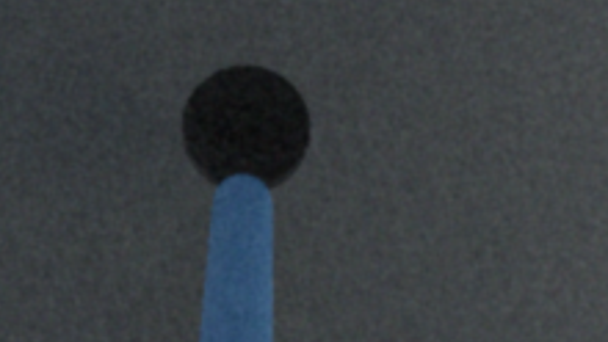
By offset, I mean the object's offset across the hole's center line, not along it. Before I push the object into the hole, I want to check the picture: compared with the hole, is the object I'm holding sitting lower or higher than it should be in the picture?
lower
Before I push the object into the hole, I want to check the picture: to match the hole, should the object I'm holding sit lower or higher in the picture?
higher
